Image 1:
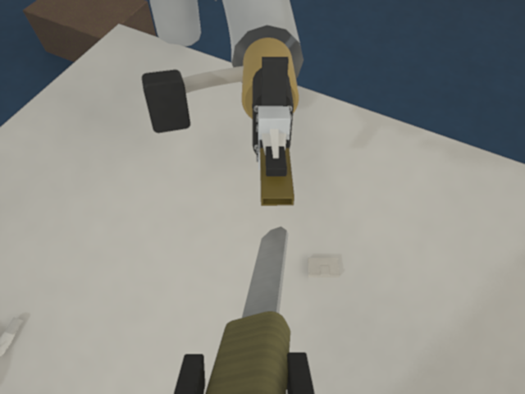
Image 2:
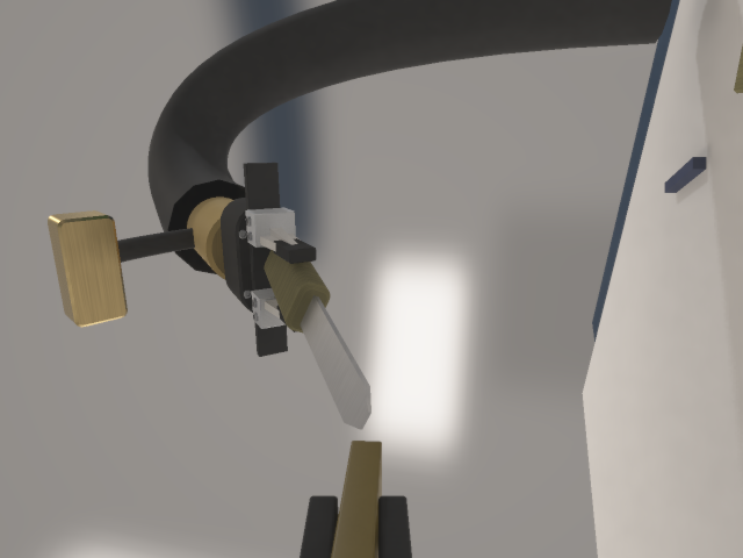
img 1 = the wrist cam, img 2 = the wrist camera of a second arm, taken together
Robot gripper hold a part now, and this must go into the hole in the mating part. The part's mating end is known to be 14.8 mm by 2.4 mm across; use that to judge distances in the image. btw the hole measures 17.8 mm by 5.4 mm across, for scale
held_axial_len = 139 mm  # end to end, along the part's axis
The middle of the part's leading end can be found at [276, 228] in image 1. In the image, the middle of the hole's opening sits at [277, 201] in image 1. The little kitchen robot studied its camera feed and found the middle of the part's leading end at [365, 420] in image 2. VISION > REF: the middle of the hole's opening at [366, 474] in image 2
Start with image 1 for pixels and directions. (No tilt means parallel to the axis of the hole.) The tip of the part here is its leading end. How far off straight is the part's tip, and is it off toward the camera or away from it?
24.3°, away from the camera

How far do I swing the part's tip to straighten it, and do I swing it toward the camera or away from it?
24.3°, toward the camera

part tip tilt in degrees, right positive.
6.6

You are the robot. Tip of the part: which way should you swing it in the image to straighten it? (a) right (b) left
b

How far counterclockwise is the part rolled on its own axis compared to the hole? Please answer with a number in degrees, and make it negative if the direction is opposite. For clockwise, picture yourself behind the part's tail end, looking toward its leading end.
26.4

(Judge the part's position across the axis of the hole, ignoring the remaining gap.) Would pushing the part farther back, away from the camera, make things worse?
No

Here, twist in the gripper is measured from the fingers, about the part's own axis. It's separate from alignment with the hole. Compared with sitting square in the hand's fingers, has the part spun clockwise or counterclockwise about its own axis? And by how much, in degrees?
counterclockwise, 24.6°

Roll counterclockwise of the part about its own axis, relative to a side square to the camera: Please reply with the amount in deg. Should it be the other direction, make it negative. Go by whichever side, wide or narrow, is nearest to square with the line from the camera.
32.5
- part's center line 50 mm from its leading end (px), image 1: [265, 285]
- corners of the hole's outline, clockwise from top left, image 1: [262, 198], [292, 198], [291, 204], [262, 204]
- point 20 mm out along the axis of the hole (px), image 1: [279, 228]
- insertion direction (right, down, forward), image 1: [-0.02, -0.75, 0.67]
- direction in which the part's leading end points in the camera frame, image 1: [0.12, -0.41, 0.90]
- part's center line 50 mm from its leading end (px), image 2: [323, 338]
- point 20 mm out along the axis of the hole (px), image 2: [371, 430]
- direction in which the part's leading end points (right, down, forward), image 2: [0.34, 0.40, -0.85]
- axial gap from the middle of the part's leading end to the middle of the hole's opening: 22.2 mm
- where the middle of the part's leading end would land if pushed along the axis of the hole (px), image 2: [358, 468]
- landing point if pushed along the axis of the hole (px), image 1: [274, 199]

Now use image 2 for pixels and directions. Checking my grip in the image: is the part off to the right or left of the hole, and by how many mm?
Left, 2.3 mm

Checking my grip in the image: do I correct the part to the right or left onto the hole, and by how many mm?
Right, 2.3 mm

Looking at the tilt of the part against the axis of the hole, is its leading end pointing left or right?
right

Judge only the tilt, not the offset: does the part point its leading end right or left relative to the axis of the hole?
right
